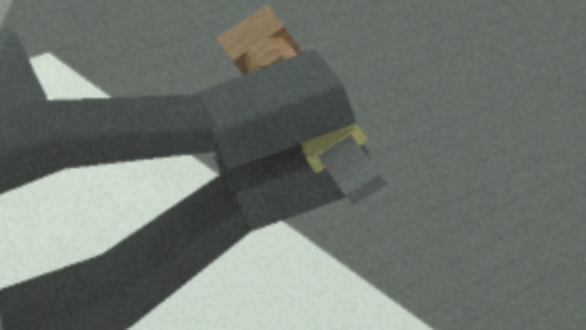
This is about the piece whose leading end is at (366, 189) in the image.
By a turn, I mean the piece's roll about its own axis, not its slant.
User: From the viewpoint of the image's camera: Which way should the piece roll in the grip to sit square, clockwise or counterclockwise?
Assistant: Clockwise
